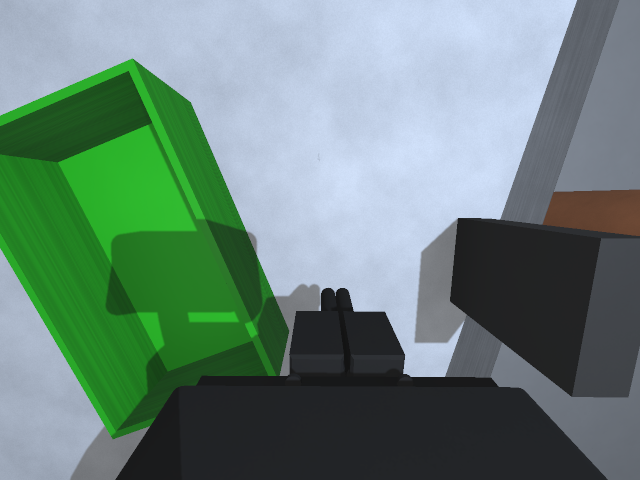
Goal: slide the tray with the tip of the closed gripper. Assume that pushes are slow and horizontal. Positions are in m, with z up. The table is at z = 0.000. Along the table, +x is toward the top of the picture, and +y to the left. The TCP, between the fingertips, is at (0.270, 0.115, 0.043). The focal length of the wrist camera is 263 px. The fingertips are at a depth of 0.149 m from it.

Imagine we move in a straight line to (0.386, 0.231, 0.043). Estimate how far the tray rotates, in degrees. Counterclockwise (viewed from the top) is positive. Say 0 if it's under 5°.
14
